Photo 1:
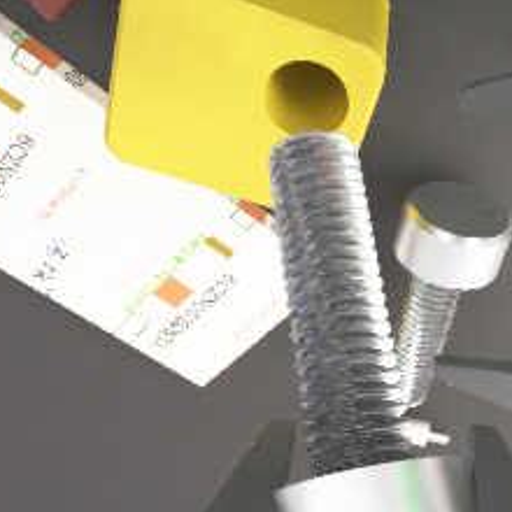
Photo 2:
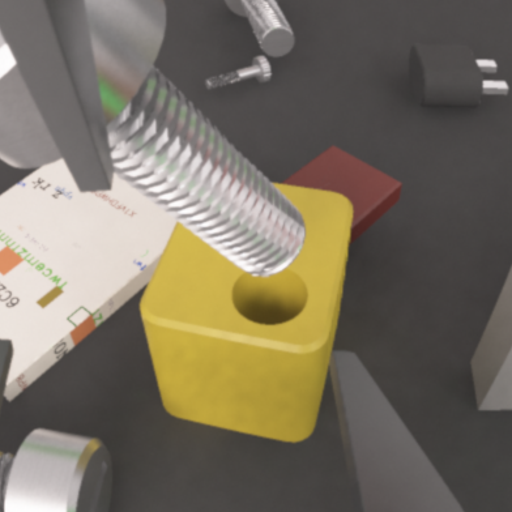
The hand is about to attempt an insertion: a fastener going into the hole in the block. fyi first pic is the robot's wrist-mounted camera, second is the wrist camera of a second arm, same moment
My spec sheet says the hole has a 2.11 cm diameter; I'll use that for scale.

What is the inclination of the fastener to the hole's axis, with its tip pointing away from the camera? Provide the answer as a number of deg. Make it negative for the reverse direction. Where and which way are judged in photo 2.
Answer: 17
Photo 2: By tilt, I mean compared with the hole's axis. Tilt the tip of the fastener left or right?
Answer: Left
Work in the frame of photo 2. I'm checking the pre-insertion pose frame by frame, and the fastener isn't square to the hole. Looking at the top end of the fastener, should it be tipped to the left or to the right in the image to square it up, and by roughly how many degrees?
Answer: To the right, about 27°
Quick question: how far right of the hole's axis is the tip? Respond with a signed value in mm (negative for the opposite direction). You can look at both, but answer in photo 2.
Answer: 0.0
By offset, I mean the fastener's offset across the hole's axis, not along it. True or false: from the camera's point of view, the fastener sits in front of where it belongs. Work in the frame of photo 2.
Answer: True
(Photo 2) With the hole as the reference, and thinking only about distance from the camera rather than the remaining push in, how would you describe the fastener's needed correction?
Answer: Further from the camera
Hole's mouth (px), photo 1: (306, 101)
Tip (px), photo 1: (312, 153)
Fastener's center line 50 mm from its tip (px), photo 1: (347, 373)
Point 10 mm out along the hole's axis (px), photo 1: (301, 118)
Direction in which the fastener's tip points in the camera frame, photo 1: [-0.20, -0.90, 0.39]
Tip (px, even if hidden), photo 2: (270, 239)
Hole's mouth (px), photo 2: (269, 294)
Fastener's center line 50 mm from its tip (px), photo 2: (145, 131)
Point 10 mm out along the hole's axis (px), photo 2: (270, 270)
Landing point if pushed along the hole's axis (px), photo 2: (269, 306)
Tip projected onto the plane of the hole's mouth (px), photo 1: (323, 103)
